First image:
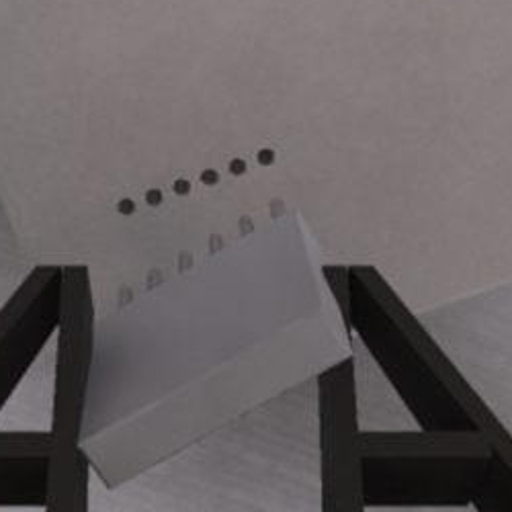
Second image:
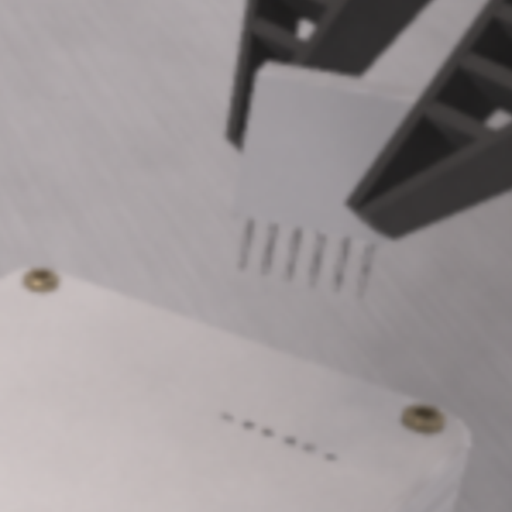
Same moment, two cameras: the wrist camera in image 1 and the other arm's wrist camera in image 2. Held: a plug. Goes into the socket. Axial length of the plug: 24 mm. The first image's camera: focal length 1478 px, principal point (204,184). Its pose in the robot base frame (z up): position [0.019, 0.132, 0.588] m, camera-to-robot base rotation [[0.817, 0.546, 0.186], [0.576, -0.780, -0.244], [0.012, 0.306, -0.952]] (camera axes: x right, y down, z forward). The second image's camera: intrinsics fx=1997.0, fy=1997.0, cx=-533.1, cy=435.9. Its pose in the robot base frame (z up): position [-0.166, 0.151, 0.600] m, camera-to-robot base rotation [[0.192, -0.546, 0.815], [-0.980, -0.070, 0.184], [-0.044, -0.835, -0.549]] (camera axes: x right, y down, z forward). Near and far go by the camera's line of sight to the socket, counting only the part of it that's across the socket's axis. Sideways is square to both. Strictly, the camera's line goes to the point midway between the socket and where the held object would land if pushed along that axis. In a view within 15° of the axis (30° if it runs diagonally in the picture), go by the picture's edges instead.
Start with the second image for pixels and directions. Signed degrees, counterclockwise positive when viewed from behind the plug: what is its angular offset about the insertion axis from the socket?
+11
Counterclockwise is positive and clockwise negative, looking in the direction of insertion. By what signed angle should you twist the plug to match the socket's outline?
-11°
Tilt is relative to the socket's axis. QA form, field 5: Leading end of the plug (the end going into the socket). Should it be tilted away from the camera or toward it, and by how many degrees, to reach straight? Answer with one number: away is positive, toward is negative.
2°
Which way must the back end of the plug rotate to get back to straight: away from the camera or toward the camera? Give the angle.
Toward the camera, 2°
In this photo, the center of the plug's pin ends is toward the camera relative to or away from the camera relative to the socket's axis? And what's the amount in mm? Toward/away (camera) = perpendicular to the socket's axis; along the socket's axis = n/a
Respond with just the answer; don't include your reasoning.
toward, 1.2 mm
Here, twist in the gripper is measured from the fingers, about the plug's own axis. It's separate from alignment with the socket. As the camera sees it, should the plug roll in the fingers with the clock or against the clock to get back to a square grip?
with the clock
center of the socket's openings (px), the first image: (195,182)
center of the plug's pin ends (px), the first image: (200,248)
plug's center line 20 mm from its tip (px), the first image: (211,374)
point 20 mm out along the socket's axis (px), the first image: (196,267)
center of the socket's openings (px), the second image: (279,435)
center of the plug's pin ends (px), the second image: (299,281)
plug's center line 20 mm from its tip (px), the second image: (334,112)
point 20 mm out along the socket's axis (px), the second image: (311,285)
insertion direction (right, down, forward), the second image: [0.04, 0.83, 0.55]
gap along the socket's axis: 20.9 mm
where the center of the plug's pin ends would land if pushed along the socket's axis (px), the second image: (266,438)
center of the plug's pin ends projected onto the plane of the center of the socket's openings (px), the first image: (198,163)
